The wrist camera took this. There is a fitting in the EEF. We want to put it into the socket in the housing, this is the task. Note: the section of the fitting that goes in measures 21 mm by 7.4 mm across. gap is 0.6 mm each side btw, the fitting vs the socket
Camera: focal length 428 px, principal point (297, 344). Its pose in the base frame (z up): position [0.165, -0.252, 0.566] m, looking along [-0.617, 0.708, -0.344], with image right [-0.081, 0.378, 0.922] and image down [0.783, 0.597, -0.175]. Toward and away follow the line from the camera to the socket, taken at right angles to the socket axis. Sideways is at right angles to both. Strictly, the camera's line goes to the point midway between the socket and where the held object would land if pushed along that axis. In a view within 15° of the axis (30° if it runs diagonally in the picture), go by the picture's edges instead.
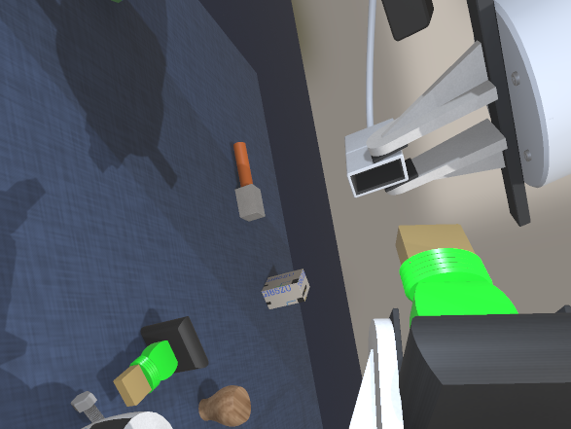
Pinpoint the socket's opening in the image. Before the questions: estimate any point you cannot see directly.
(377, 177)

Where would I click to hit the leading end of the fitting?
(426, 233)

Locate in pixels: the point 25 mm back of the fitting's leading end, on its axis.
(444, 278)

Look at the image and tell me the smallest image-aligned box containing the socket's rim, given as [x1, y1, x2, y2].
[352, 160, 402, 193]

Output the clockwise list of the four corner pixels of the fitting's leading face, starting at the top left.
(399, 225), (458, 223), (453, 241), (396, 243)

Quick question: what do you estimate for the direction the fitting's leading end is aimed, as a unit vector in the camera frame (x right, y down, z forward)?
[-0.01, -0.72, 0.69]

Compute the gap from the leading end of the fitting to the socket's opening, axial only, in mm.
69

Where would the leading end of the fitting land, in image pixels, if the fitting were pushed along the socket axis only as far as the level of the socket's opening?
(403, 147)

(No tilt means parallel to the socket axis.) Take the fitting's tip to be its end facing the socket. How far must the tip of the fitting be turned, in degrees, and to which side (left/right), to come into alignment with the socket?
3 degrees, right

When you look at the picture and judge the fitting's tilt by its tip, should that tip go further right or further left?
The tip should go further right.

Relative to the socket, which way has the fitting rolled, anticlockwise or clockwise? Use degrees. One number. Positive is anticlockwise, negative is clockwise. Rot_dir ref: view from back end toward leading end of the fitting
-21

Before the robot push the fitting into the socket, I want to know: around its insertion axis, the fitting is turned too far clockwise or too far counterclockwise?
Too far clockwise

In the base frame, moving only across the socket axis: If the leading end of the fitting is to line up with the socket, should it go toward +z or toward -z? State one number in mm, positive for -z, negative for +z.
14

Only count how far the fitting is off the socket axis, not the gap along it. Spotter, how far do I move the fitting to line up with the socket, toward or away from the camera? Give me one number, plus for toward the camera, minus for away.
-10 mm

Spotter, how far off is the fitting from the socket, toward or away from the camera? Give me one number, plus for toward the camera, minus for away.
+10 mm

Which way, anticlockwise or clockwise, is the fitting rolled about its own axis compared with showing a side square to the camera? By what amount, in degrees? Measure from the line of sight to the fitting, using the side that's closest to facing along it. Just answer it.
28° clockwise

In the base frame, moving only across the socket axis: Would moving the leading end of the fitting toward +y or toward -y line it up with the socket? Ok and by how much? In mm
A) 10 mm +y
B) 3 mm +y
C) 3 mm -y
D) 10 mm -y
A

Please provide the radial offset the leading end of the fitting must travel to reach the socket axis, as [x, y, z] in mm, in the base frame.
[1.3, 9.9, -14.3]

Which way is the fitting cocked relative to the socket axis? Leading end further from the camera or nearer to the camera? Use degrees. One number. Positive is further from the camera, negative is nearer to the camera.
1

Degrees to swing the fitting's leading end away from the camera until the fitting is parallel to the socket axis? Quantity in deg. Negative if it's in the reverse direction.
-1

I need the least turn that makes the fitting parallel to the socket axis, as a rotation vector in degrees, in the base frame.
[0, 3, 0]

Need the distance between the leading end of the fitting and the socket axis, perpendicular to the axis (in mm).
17
